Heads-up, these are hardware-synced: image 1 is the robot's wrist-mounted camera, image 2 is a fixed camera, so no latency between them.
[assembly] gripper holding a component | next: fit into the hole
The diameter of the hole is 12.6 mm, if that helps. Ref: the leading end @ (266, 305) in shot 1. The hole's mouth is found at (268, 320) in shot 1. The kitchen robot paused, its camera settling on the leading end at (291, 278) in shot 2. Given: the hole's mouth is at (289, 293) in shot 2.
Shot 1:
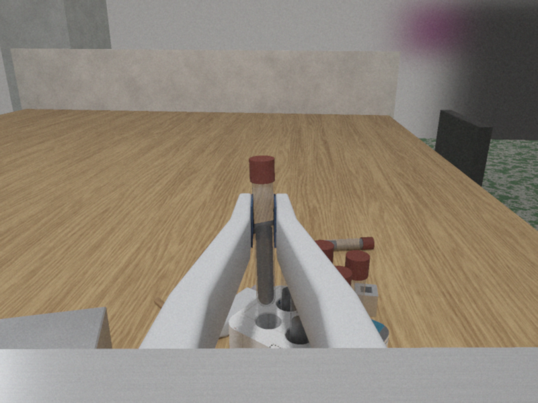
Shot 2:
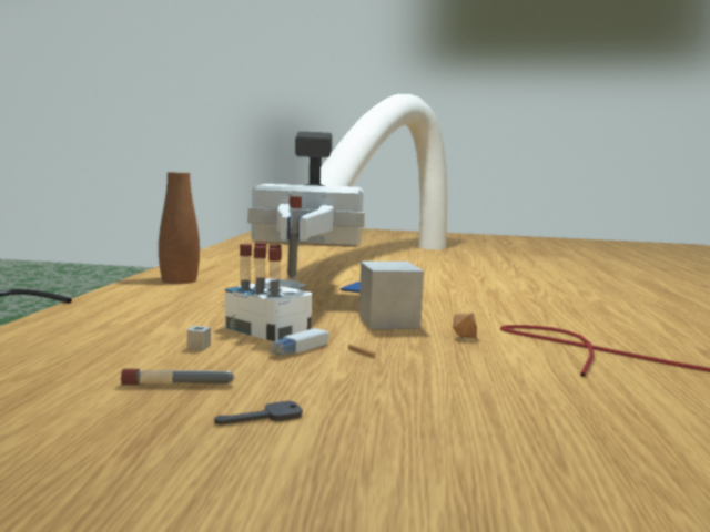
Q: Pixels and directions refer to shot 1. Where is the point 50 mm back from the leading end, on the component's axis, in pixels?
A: (263, 202)

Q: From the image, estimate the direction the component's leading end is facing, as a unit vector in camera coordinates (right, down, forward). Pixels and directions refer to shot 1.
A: [0.02, 0.94, 0.33]

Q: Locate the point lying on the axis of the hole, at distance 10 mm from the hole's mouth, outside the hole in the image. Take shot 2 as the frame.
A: (289, 281)

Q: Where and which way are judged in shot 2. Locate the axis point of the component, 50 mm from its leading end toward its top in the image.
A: (294, 219)

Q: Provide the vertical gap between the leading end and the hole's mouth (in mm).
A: 11.4 mm

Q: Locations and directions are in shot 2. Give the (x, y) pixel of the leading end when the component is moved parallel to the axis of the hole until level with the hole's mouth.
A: (291, 292)

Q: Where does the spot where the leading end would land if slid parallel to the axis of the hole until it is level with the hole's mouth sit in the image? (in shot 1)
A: (266, 325)

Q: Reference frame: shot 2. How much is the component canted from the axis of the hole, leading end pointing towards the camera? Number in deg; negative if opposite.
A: -1

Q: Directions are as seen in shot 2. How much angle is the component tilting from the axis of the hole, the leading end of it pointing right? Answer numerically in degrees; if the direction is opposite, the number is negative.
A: -2

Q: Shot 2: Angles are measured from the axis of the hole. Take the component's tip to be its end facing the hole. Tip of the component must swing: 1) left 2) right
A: 2

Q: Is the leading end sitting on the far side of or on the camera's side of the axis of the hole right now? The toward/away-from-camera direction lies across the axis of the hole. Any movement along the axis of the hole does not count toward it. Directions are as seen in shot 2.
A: far side

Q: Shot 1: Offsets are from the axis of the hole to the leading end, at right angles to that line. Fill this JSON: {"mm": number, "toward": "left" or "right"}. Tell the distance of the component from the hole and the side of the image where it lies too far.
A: {"mm": 1.1, "toward": "left"}

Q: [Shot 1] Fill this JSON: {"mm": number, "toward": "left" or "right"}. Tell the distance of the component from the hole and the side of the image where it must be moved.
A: {"mm": 1.1, "toward": "right"}
